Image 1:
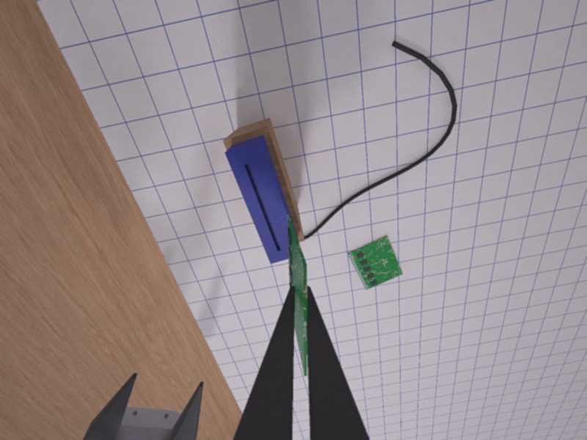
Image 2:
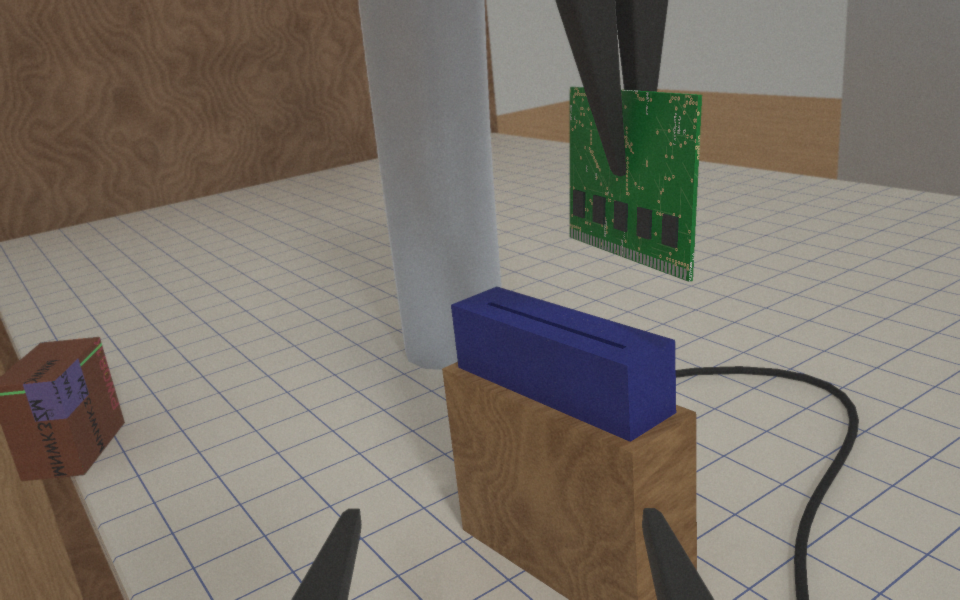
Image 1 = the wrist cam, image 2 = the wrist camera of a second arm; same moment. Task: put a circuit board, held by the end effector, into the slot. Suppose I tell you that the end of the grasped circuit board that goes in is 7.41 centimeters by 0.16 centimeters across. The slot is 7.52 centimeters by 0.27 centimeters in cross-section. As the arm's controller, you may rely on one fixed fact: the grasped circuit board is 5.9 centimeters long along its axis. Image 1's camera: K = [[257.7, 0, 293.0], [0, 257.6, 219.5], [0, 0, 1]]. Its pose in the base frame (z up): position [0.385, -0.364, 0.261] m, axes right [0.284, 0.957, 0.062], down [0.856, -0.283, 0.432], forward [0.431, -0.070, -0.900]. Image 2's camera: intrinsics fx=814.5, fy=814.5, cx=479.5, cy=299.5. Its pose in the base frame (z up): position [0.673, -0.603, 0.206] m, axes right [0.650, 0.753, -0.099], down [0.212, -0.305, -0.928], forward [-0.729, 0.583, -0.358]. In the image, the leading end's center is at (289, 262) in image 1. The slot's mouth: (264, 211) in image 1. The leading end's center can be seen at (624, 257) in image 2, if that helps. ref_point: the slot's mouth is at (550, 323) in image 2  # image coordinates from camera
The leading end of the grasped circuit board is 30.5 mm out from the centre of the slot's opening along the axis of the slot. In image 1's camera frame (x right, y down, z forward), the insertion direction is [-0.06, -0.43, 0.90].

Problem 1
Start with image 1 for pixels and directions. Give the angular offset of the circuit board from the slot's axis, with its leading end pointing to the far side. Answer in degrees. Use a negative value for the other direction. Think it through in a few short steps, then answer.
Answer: If it were straight, the circuit board would be seen about 35° from end-on
It's seen about 34° from end-on
Its rear end leans 35 - 34 = 1° to the near side, so its leading end points to the far side
Answer: 1
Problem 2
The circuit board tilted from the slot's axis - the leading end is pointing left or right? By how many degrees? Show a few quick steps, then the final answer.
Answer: Leading end at (289, 262)
50 mm back along its center line: (302, 314)
If it were straight, that would be at (294, 317)
The difference has a component of 8.2 px right
At about 1.87 px/mm, that's 8.2 / 1.87 = 4.4 mm
Its rear end leans asin(4.4 / 50) = 5° that way, so its leading end points left
Answer: 5° left
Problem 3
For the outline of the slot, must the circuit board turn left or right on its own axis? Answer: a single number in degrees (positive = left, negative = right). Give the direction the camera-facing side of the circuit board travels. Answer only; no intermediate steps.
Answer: 16
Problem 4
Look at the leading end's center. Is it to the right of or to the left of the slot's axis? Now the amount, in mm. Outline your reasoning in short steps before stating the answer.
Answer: Leading end at (289, 262), slot at (264, 211)
Gap along the axis ≈ 30.5 mm
Pushed straight in, it lands at (287, 240)
Its miss has a component of 23.5 px right
Scale that way ≈ 1.27 px/mm
Offset = 23.5 / 1.27 = 18.5 mm
Answer: 18.5 mm right
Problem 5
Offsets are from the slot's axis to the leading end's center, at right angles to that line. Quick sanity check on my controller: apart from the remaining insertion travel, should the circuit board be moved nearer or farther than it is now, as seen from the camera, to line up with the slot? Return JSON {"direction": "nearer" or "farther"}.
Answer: {"direction": "nearer"}
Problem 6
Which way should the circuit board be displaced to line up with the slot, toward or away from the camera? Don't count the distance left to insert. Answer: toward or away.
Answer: toward
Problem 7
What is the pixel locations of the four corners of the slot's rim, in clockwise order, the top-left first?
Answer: (244, 165), (248, 164), (280, 249), (277, 250)
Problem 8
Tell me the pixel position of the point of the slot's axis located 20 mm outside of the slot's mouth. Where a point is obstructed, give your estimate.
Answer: (262, 222)
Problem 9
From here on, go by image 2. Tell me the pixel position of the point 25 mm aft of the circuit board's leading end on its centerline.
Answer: (626, 188)
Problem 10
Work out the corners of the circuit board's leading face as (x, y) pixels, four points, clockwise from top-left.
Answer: (571, 238), (574, 237), (689, 280), (685, 281)
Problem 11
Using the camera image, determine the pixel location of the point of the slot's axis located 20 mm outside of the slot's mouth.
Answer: (547, 275)
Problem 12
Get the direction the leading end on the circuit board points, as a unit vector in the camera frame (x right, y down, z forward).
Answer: [0.03, 0.95, 0.30]
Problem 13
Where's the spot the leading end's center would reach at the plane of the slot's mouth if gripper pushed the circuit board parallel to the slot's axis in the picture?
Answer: (627, 334)
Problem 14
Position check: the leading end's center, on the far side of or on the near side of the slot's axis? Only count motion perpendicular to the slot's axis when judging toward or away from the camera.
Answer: near side
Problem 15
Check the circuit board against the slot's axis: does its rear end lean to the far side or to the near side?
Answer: far side
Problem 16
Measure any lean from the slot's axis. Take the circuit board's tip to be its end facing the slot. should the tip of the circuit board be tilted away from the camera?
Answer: yes
